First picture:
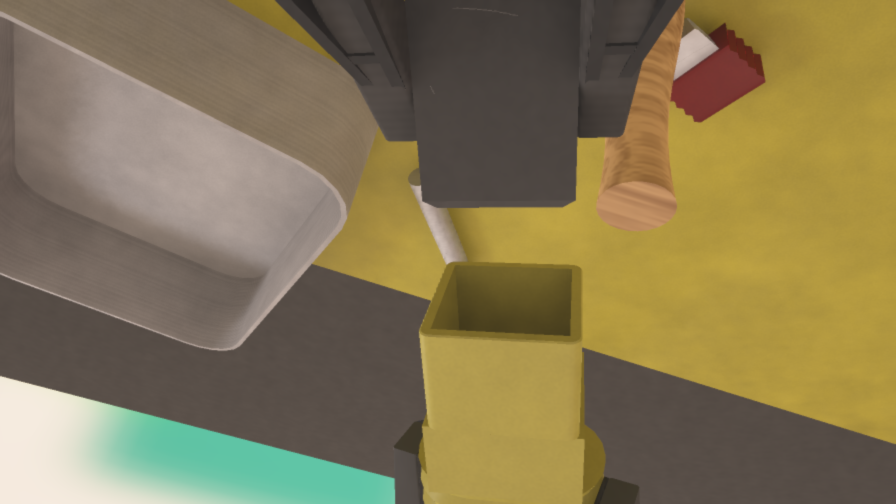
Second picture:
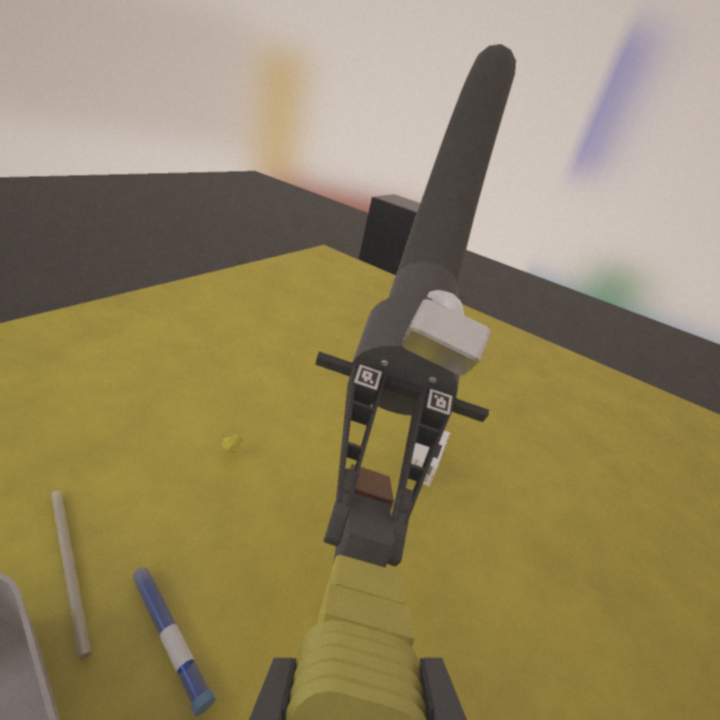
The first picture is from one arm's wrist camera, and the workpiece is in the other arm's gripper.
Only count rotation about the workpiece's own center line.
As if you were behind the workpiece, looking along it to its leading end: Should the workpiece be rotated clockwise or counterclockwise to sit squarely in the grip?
Counterclockwise
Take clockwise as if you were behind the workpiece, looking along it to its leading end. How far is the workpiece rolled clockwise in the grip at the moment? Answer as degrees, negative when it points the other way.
16
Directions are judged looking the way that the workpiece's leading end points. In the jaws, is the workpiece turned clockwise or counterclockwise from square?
Clockwise
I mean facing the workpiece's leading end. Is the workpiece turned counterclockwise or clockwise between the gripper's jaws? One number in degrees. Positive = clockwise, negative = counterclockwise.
-16
